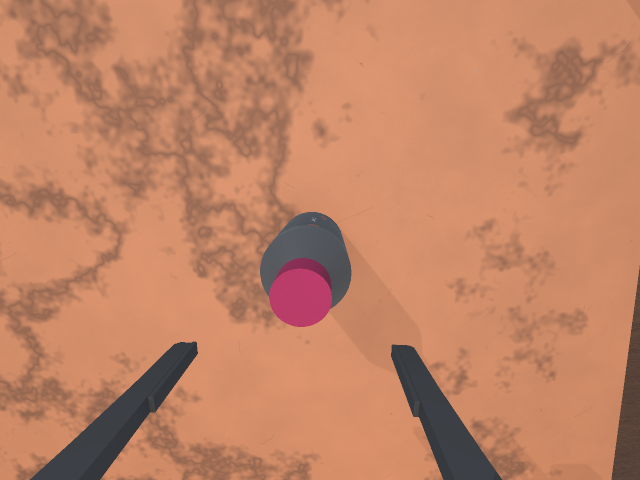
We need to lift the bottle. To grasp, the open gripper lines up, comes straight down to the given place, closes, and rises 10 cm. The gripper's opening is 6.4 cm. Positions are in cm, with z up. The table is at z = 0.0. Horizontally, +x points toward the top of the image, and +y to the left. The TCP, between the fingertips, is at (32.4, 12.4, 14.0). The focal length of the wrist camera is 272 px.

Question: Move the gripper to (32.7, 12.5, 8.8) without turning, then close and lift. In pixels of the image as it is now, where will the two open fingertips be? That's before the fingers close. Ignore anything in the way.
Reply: (241, 281) and (365, 282)

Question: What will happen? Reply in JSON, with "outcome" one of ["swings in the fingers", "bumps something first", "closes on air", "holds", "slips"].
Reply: {"outcome": "holds"}
